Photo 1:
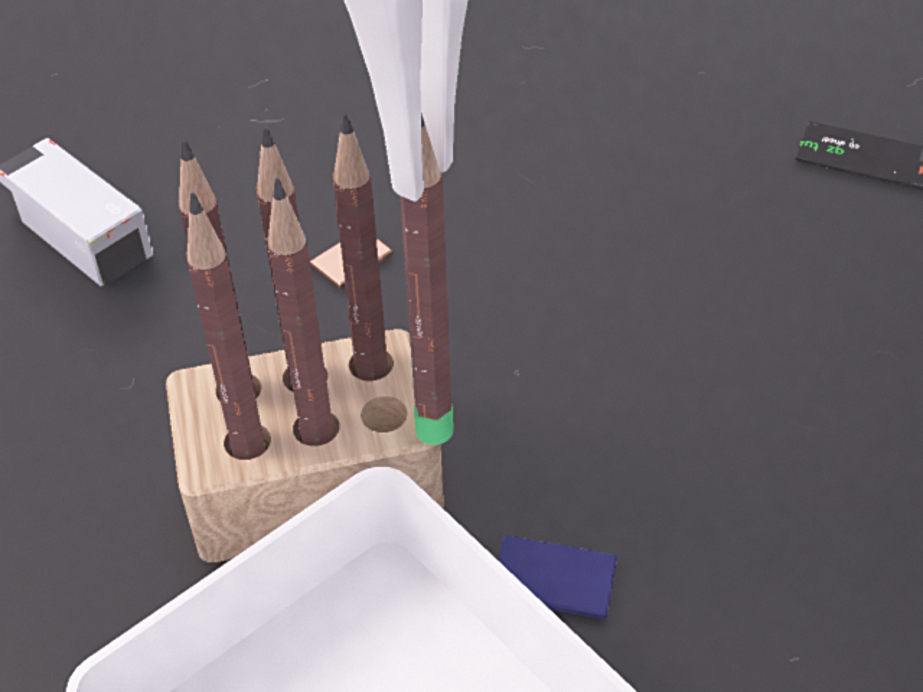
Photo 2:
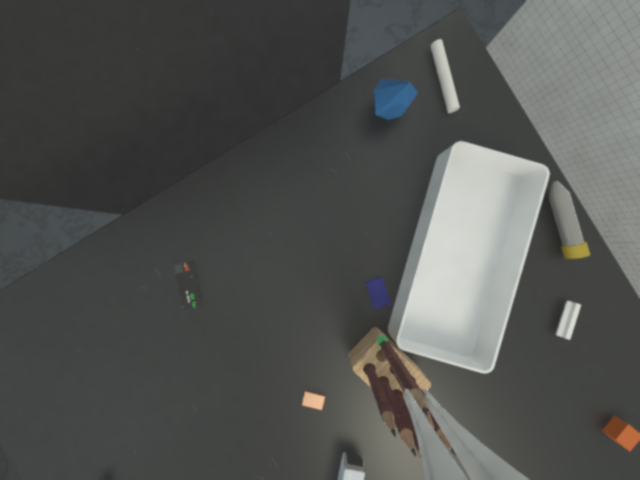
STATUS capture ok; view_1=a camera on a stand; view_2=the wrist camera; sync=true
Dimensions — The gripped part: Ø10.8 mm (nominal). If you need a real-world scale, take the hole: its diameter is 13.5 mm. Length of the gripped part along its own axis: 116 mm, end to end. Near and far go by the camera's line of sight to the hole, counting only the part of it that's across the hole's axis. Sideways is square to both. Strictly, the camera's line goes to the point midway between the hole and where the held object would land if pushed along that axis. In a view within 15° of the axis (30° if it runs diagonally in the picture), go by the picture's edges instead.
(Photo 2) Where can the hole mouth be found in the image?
(382, 355)
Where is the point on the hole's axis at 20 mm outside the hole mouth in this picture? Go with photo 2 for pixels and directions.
(387, 364)
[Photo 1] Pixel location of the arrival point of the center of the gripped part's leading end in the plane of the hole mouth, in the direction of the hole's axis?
(434, 435)
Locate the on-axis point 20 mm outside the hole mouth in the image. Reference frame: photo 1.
(379, 368)
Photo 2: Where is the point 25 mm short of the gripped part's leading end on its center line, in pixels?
(388, 350)
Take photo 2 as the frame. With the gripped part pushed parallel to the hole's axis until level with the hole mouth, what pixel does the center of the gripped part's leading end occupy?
(381, 339)
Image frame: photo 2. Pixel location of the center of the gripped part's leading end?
(381, 340)
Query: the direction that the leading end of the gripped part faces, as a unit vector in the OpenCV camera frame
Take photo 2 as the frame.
[0.00, 0.00, 1.00]
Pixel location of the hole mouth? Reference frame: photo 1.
(384, 414)
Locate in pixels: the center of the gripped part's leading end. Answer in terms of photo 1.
(434, 431)
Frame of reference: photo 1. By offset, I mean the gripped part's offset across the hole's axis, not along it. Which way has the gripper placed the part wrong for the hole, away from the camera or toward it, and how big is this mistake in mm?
Toward the camera, 9 mm.
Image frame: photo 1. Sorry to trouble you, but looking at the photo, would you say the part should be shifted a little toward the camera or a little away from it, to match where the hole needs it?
away
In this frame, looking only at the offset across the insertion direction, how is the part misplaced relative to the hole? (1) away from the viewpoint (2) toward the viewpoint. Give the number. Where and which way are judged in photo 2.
2
